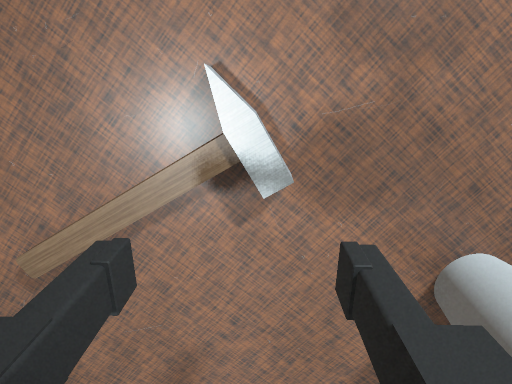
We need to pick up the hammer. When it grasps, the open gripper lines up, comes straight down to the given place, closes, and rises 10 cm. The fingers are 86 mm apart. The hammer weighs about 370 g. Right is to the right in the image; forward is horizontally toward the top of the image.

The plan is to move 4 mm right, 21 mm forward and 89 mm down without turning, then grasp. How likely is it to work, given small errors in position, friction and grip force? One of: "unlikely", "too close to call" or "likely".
too close to call
